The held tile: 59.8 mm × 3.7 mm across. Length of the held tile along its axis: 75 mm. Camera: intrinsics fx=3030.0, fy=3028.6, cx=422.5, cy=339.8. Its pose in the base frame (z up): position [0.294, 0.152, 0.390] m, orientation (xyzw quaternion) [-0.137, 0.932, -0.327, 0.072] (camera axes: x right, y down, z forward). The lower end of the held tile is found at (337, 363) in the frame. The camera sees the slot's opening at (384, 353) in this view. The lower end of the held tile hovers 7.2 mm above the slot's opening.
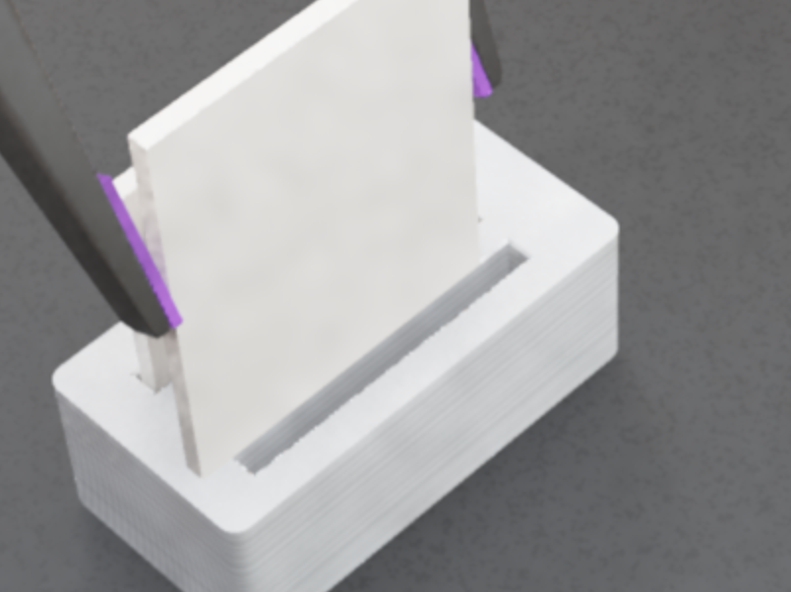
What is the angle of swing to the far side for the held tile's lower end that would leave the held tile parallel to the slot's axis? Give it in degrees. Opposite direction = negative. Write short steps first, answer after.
If it were straight, the held tile would be seen about 39° from end-on
It's seen about 39° from end-on
Its rear end leans 39 - 39 = 0°
Answer: 0
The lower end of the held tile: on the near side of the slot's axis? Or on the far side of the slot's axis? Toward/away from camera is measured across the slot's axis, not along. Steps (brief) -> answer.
Lower end at (337, 363), slot at (384, 353)
Gap along the axis ≈ 7.2 mm
Pushed straight in, it lands at (340, 392)
Its miss has a component of 34.0 px to the near side
Scale that way ≈ 4.9 px/mm
Offset = 34.0 / 4.9 = 6.9 mm
Answer: near side
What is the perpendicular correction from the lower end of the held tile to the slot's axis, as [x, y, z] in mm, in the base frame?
[-4.3, -9.3, 0.0]
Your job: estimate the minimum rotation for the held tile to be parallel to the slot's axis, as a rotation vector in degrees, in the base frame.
[0, 0, 0]
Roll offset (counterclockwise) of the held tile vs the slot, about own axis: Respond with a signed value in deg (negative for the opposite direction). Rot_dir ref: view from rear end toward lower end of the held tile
0
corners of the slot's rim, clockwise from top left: (232, 455), (507, 240), (529, 256), (253, 473)
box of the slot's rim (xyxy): [232, 240, 529, 473]
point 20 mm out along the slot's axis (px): (377, 272)
